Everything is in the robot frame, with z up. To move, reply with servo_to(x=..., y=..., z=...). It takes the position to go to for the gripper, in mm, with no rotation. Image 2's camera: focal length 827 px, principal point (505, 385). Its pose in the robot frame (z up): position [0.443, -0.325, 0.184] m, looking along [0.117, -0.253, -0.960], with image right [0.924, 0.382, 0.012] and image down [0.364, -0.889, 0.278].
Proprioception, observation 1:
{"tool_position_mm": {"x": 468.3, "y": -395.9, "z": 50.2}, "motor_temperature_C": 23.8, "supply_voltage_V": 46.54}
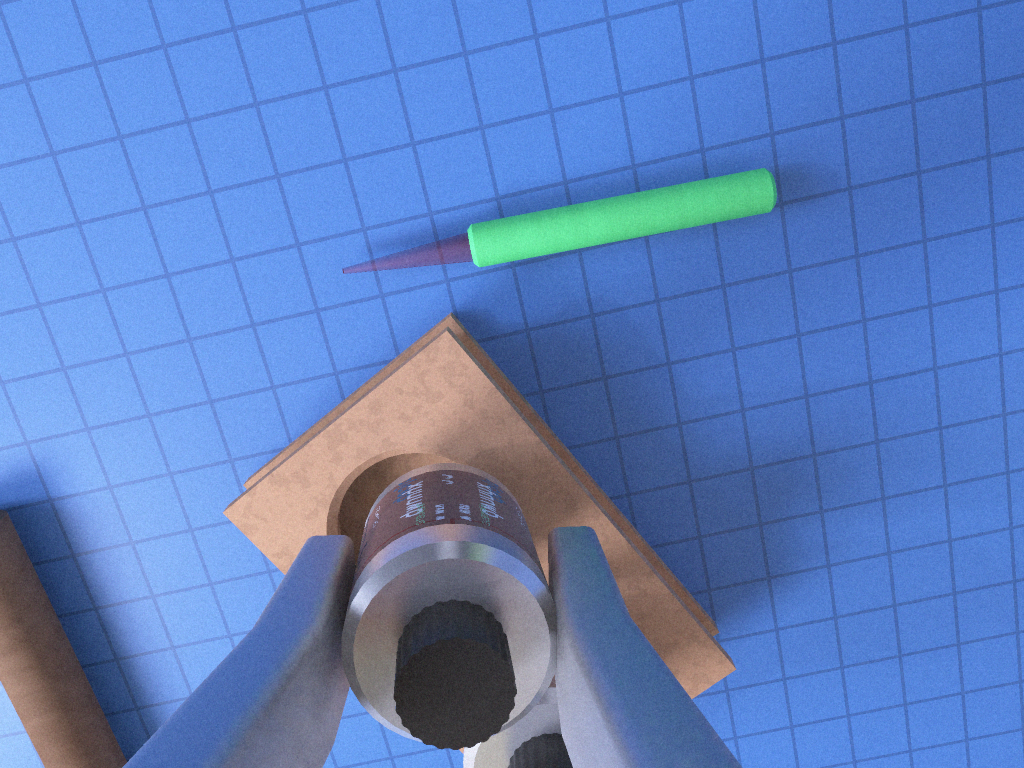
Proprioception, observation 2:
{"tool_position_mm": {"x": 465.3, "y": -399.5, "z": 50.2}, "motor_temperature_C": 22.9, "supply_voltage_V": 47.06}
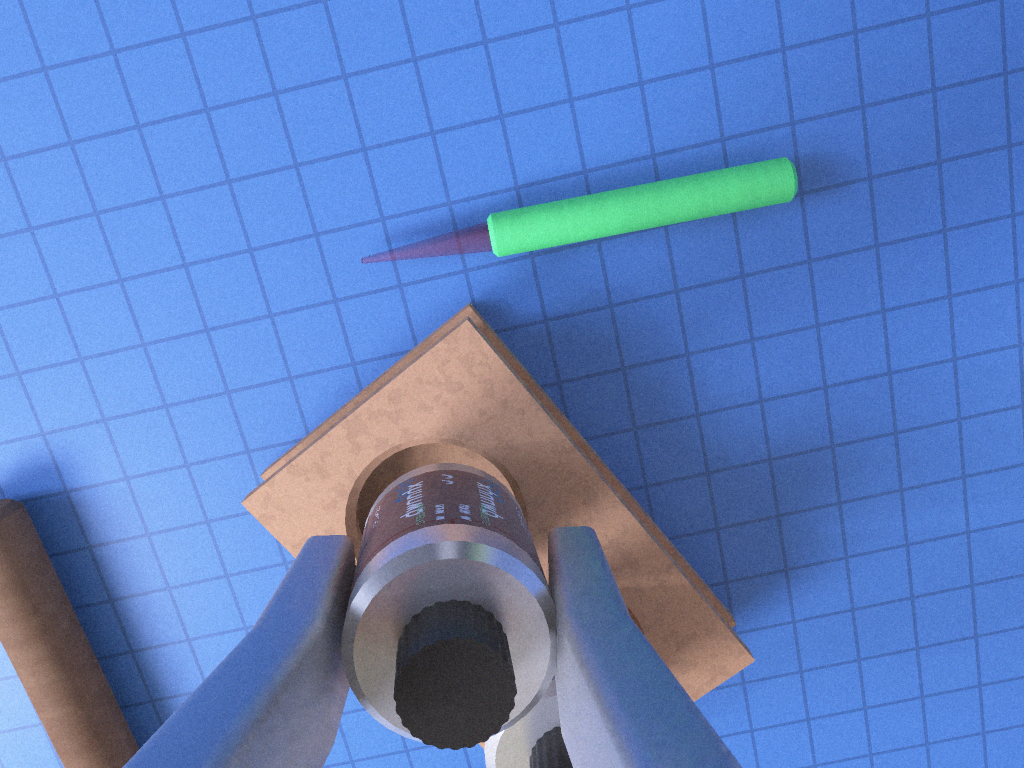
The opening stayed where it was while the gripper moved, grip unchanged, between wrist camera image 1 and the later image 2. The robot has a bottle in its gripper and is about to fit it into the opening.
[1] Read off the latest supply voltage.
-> 47.06 V
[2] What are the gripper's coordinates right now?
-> {"x": 465.3, "y": -399.5, "z": 50.2}
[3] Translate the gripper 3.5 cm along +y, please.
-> servo_to(x=465.3, y=-364.5, z=50.2)
